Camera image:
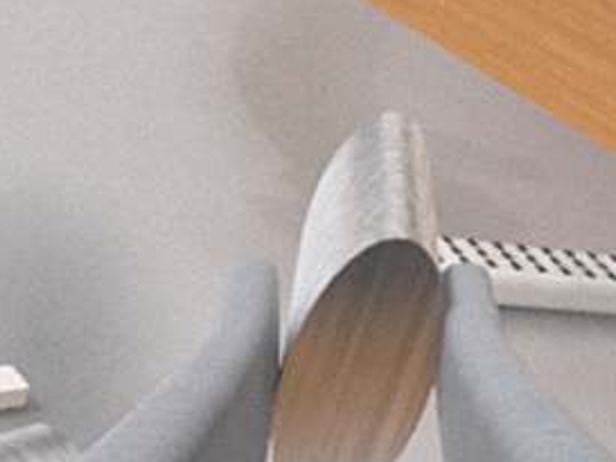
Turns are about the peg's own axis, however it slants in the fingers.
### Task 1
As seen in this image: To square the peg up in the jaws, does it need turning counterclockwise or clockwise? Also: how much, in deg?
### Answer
counterclockwise, 17°
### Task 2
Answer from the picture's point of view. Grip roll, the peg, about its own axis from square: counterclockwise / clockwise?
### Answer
clockwise
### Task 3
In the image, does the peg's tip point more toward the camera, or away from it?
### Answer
away
